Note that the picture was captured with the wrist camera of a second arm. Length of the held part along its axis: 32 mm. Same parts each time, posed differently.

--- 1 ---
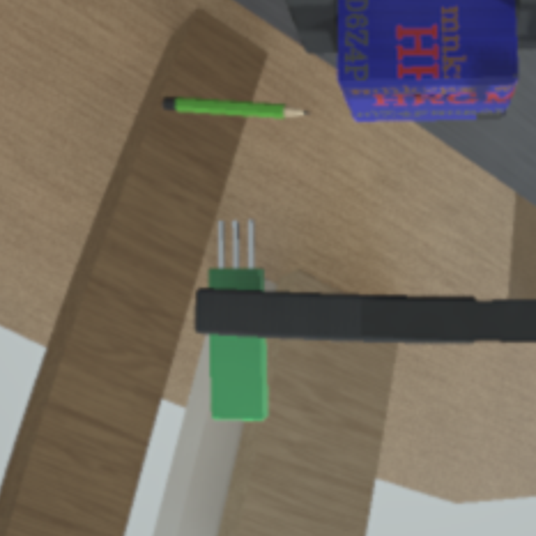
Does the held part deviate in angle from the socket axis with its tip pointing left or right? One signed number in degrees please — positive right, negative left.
-2

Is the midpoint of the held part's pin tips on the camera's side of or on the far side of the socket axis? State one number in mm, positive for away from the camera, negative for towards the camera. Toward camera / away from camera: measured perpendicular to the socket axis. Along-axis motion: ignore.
-2

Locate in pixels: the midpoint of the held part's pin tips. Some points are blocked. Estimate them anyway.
x=235, y=220

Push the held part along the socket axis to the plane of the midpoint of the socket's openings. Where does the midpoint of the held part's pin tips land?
x=240, y=90

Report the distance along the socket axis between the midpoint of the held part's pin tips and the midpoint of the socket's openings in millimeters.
22 mm

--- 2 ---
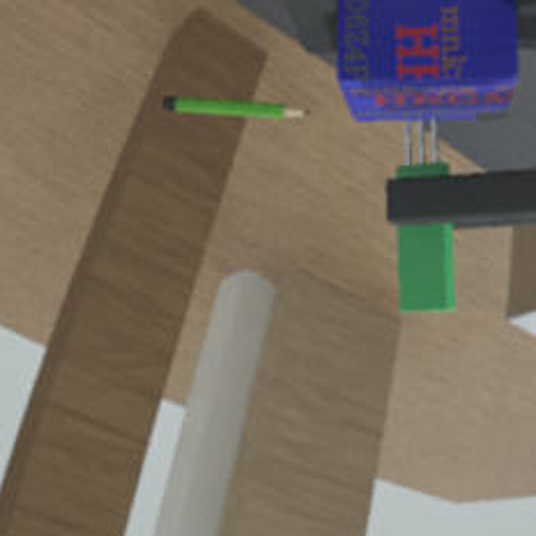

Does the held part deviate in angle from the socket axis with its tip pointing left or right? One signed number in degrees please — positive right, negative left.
-1

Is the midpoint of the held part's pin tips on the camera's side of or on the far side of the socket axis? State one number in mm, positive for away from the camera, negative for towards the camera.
1

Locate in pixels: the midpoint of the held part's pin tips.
x=420, y=120

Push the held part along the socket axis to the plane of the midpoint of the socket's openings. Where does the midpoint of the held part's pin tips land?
x=420, y=97

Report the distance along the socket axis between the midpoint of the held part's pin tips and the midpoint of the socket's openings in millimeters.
4 mm

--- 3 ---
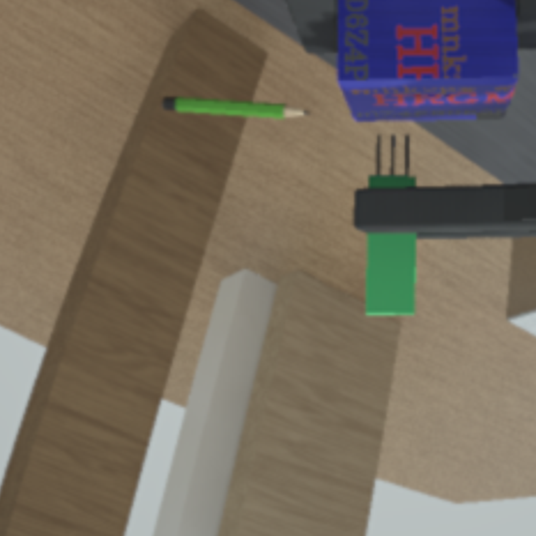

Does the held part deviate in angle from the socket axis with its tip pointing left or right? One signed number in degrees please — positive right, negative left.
1

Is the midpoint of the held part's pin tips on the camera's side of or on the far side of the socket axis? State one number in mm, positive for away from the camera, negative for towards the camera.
9

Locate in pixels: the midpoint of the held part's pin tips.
x=393, y=134

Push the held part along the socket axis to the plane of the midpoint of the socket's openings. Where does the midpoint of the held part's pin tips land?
x=392, y=109

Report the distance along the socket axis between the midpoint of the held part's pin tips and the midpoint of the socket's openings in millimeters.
5 mm
